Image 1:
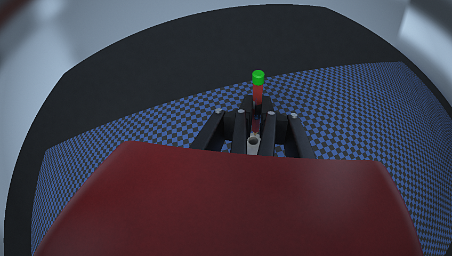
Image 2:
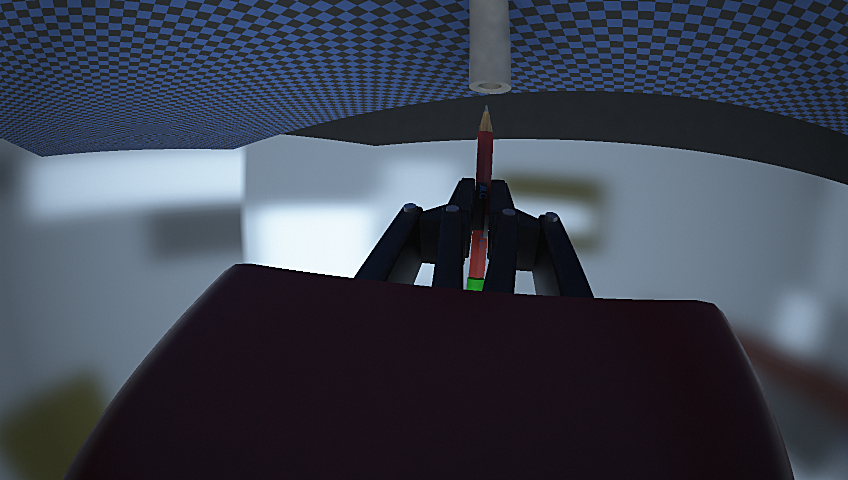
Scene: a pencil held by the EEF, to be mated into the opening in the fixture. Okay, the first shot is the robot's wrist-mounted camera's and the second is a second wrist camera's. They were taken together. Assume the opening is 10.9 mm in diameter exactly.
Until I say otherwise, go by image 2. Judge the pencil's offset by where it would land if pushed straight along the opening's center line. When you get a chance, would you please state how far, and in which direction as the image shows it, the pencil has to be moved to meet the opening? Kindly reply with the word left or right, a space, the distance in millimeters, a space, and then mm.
right 1.7 mm

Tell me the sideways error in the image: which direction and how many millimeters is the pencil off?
Left, 1.7 mm

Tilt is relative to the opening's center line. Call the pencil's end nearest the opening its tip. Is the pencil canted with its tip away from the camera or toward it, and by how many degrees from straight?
Tip away from the camera, 6.4°

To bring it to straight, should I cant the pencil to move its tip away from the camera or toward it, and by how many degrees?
Tip toward the camera, 6.4°
